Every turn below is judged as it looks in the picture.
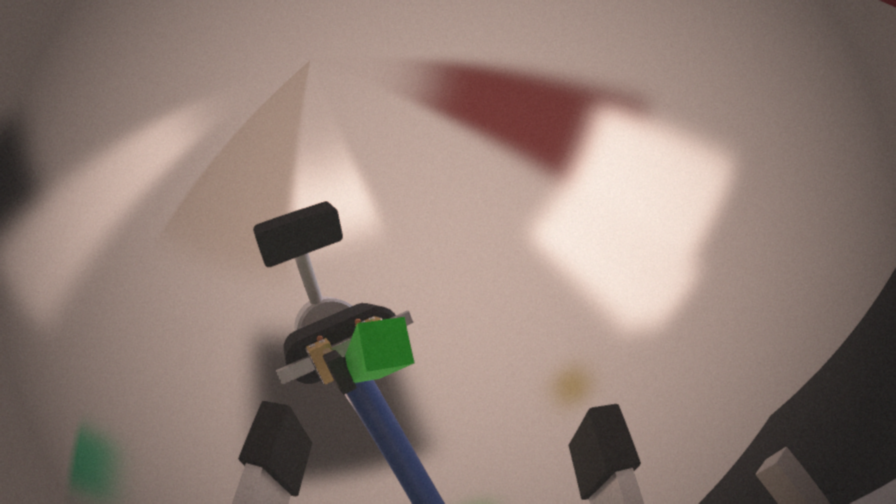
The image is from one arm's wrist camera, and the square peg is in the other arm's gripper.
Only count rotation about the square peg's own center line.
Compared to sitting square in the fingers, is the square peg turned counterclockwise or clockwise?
Clockwise
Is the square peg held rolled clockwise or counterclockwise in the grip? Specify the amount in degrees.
Clockwise, 17 degrees
